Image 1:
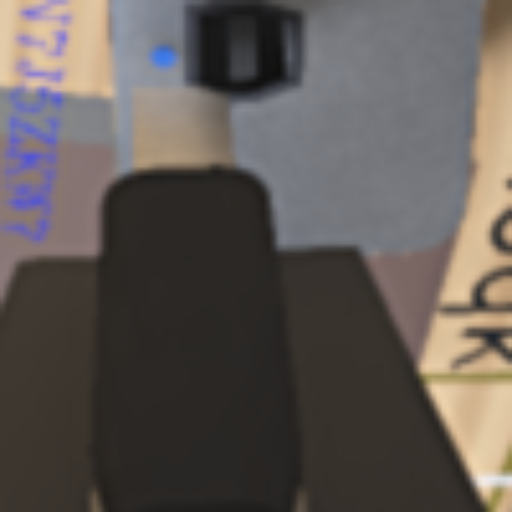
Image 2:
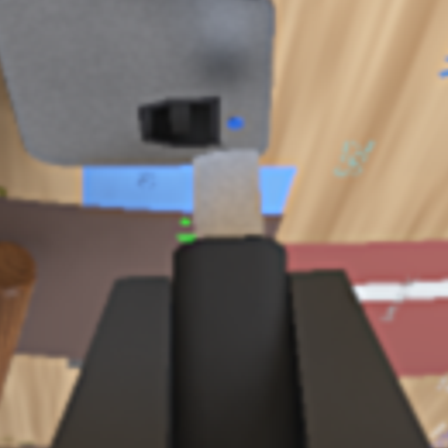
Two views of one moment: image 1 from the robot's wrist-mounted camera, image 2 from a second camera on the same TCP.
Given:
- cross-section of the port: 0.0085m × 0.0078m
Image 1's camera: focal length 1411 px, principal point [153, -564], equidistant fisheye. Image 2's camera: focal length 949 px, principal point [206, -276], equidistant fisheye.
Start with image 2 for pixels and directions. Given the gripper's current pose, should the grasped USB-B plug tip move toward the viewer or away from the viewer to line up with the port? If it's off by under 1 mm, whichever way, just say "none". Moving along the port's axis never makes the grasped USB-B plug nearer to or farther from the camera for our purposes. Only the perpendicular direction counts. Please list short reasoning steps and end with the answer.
Image 2: tip at [226, 168], port at [180, 123]
Image 1: tip at [182, 124], port at [244, 52]
Let g be the gap along the axis, d the offset away from image 2's camera, and s the offset to the right in image 2
s ≈ 5.3 mm
In image 2 it looks 5.3 mm out along the axis: 0.81 g + 0.59 d - 0.02 s = 5.3
In image 1 it looks 5.3 mm out along the axis: 0.55 g - 0.83 d - 0.09 s = 5.3
Solving: g = 7.9 mm, d = -1.7 mm
=> away
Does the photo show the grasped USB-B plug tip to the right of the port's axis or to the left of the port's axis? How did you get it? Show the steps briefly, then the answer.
Tip at [226, 168], port at [180, 123]
Gap along the axis ≈ 7.9 mm
Pushed straight in, it lands at [224, 114]
Its miss has a component of 44.1 px to the right
Scale that way ≈ 8.3 px/mm
Offset = 44.1 / 8.3 = 5.3 mm
=> right
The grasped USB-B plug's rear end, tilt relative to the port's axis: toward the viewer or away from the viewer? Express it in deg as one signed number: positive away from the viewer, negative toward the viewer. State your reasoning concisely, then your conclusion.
If it were straight, the grasped USB-B plug would be seen about 57° from end-on
It's seen about 57° from end-on
Its rear end leans 57 - 57 = 0°
=> 0
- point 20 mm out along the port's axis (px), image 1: [262, 200]
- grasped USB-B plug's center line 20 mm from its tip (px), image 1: [189, 292]
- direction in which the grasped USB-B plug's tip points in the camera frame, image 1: [-0.01, -0.14, 0.99]
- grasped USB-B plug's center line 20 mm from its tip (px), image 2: [232, 322]
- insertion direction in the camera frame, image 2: [-0.02, -0.50, 0.87]
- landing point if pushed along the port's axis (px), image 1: [180, 70]
